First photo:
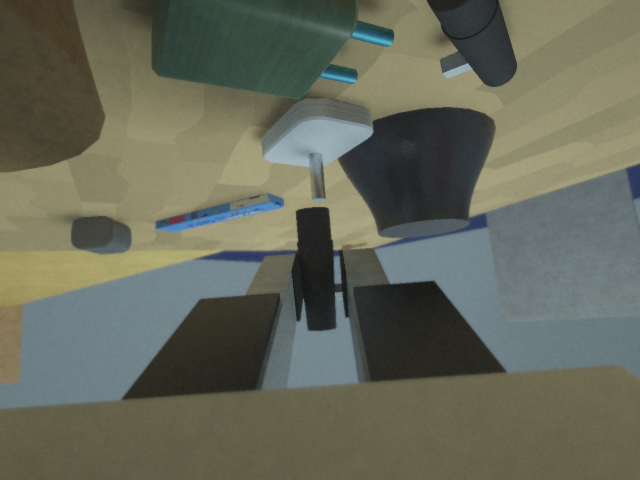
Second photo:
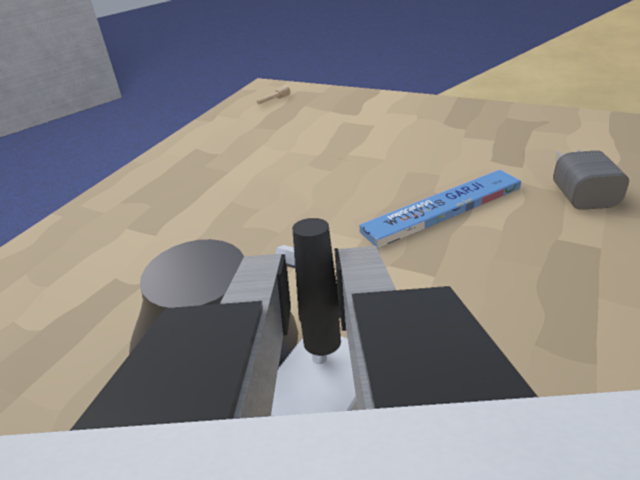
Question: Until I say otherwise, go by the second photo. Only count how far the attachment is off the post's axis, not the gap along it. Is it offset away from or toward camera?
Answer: Toward

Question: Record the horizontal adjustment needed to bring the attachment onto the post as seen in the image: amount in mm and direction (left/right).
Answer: 1.7 mm left

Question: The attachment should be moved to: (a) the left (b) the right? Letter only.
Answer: a

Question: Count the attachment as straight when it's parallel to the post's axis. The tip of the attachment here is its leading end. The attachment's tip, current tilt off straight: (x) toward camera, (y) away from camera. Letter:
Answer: x
